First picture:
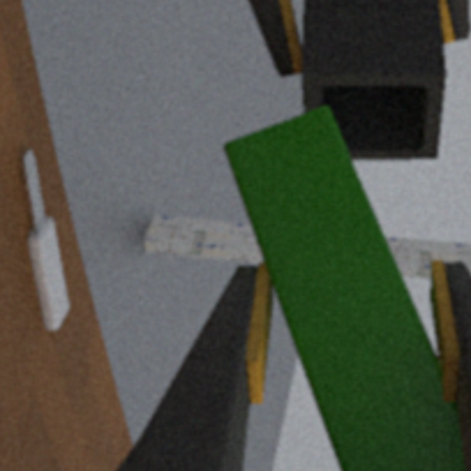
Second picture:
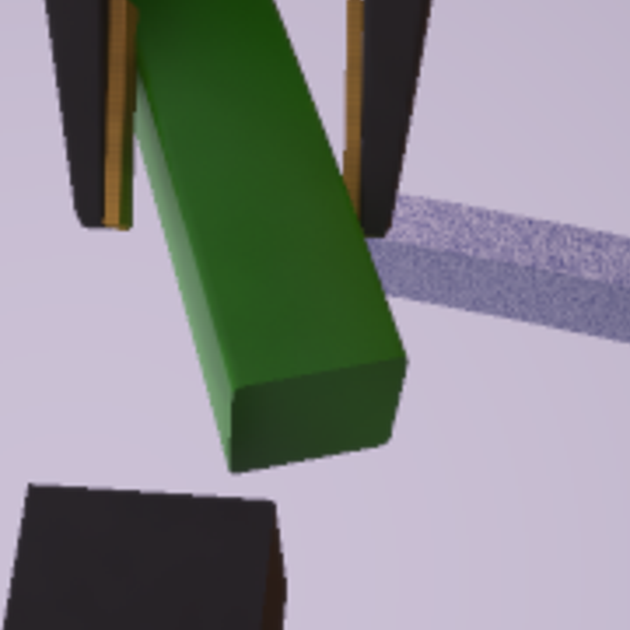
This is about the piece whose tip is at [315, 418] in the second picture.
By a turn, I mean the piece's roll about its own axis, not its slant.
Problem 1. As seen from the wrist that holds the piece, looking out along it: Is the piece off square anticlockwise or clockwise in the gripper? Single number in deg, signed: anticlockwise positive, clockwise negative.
6
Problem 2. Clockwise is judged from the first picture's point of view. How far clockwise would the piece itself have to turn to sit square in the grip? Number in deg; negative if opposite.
6
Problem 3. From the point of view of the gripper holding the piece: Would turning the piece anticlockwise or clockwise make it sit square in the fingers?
Clockwise
